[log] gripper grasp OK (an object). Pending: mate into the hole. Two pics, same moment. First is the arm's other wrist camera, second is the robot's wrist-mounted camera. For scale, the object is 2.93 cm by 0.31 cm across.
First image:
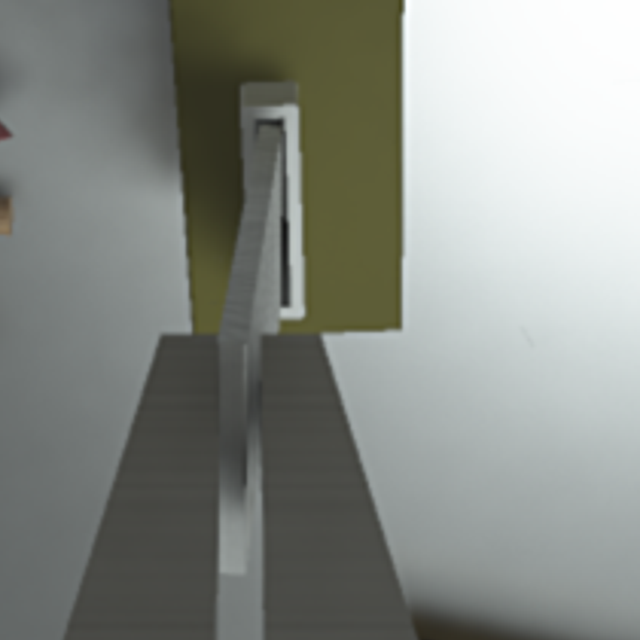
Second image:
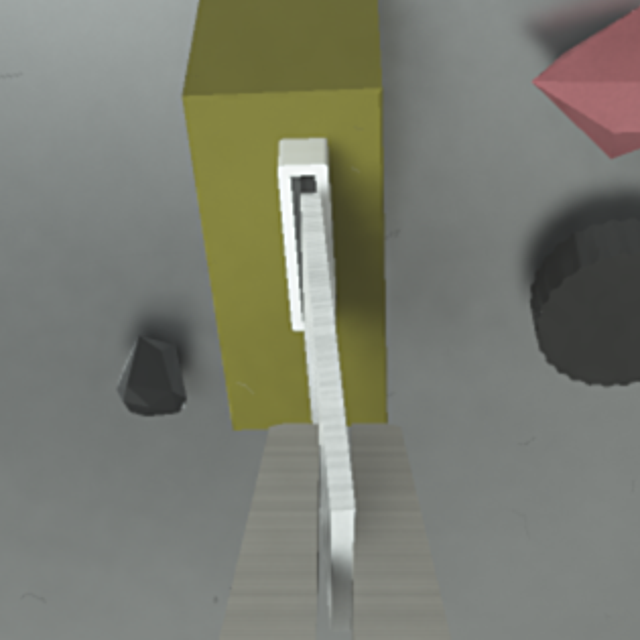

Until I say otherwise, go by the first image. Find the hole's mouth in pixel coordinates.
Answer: (273, 216)
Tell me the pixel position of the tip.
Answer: (270, 223)
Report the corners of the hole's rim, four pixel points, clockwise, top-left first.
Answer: (254, 119), (285, 117), (291, 308), (262, 309)
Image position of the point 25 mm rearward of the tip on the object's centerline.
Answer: (257, 304)
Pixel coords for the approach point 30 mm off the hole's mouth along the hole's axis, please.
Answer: (277, 330)
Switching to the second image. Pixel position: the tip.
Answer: (311, 262)
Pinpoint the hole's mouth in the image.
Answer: (308, 252)
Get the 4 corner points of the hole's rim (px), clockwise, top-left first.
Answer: (289, 175), (316, 174), (325, 321), (302, 322)
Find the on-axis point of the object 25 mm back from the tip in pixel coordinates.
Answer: (322, 370)
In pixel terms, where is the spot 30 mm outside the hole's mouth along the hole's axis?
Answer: (305, 371)
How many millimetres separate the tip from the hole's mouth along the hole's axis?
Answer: 2.5 mm
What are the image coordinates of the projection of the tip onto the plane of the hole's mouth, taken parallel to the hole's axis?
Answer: (311, 253)
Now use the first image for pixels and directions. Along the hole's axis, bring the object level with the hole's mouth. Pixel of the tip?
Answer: (269, 215)
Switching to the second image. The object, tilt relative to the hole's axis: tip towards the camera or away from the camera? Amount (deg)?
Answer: 5 degrees towards
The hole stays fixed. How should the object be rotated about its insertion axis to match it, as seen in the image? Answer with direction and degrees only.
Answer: counterclockwise 3 degrees
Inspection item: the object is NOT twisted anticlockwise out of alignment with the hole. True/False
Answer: True
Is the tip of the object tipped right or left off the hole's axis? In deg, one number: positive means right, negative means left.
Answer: -5
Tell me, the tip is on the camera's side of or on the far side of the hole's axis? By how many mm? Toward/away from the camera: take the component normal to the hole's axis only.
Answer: 0.2 mm to the far side
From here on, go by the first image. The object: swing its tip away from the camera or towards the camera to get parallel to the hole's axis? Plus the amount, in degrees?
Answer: 5 degrees towards
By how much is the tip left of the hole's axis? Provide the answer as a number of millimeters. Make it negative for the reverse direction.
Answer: +0.5
